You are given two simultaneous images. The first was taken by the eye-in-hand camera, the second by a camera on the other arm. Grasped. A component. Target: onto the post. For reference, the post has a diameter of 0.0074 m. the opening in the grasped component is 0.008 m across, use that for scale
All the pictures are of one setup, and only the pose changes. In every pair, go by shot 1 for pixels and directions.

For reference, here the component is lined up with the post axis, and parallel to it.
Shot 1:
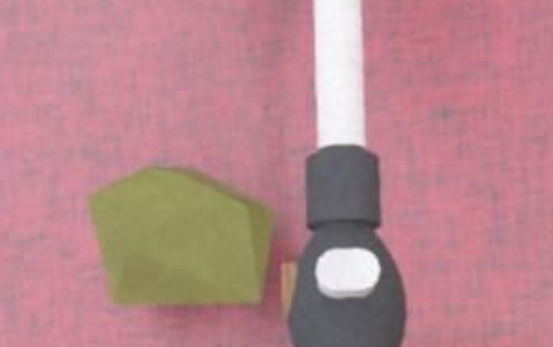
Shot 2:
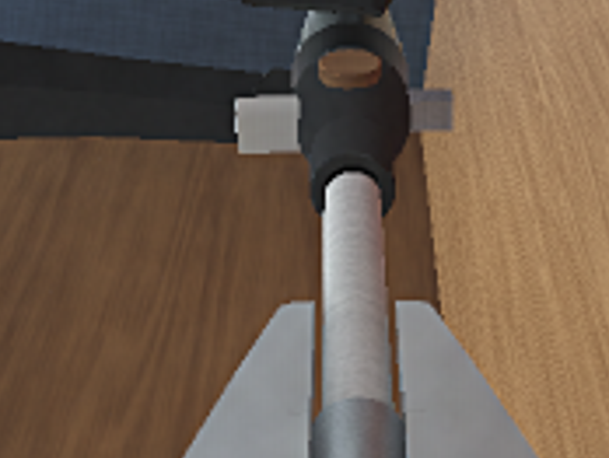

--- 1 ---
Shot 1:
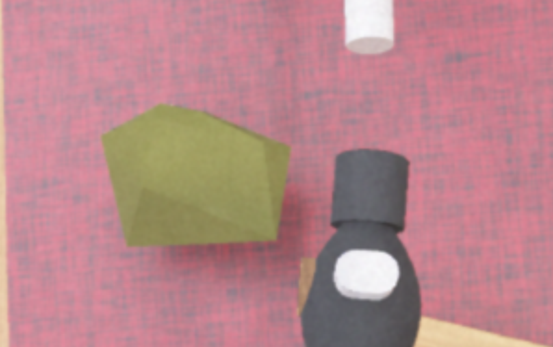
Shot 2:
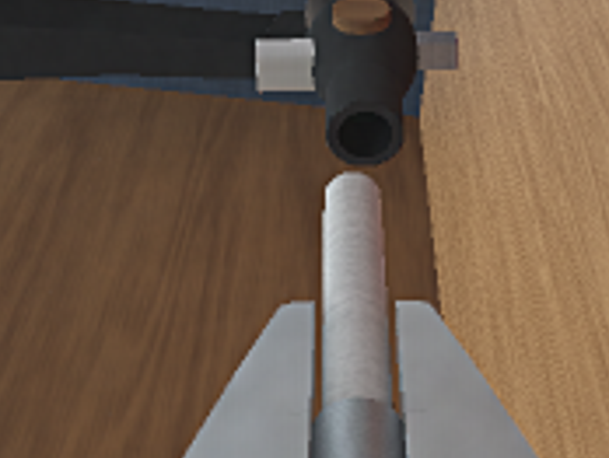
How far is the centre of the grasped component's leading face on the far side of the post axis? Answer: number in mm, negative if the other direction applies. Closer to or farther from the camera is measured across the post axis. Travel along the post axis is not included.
2.0
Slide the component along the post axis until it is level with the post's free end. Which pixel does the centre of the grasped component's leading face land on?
(369, 50)
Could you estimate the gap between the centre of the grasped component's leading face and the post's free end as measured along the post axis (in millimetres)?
17.7 mm

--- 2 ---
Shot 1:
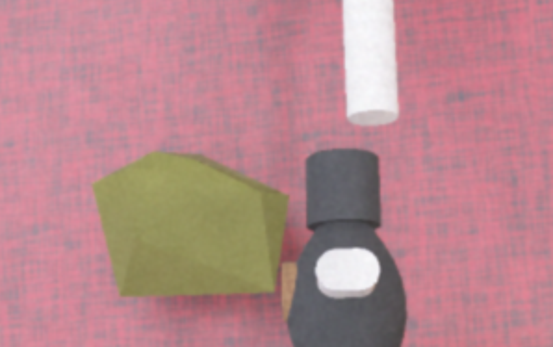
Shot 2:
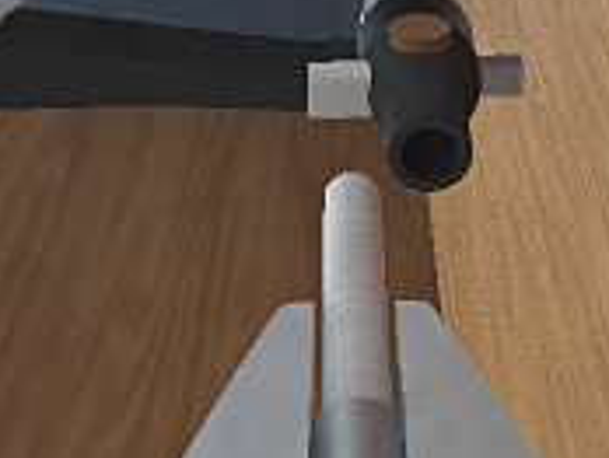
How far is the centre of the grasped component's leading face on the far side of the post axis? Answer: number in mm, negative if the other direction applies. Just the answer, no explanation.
10.4
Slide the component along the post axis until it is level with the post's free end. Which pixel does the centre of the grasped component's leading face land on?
(341, 139)
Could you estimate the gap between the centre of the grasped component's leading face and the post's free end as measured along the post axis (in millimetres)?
3.0 mm

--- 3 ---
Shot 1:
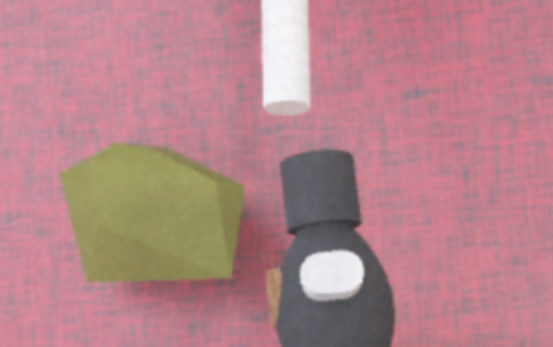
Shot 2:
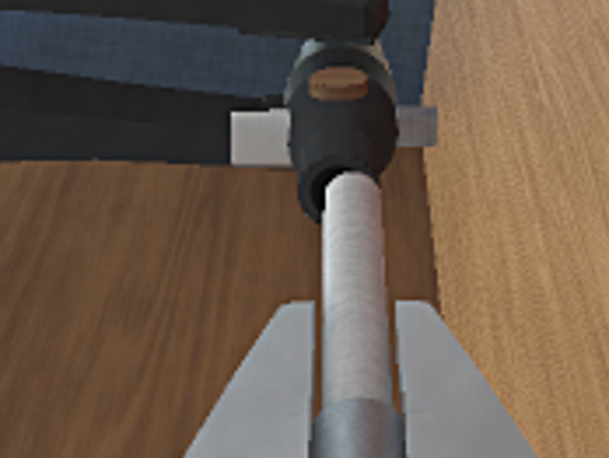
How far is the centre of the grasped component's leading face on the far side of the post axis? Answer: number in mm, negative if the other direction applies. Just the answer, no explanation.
-2.1
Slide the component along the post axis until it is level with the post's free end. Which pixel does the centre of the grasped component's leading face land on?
(315, 103)
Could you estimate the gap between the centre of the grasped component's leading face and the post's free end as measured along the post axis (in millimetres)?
9.2 mm

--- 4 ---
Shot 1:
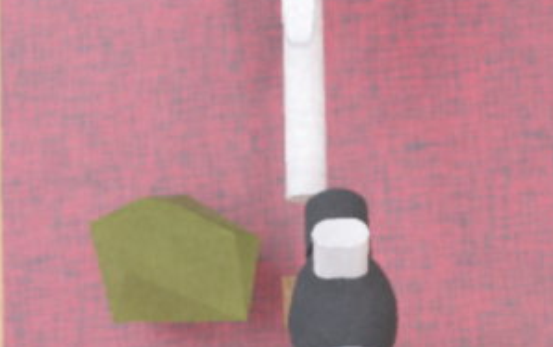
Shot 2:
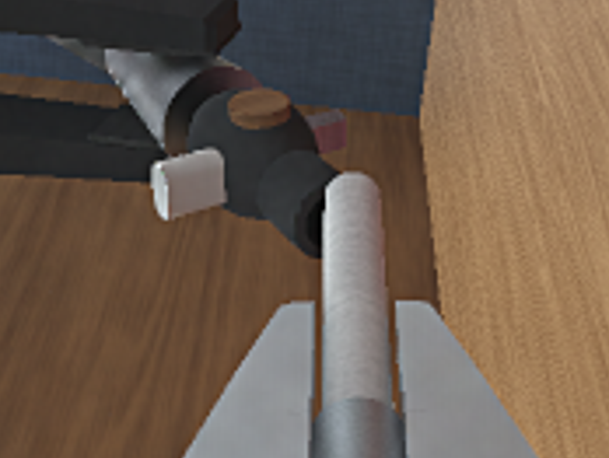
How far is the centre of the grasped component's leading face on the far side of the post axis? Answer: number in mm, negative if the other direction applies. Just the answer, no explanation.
-3.0
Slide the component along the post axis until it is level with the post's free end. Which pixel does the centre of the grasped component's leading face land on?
(335, 193)
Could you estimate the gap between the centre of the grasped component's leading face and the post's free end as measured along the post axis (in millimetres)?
2.9 mm
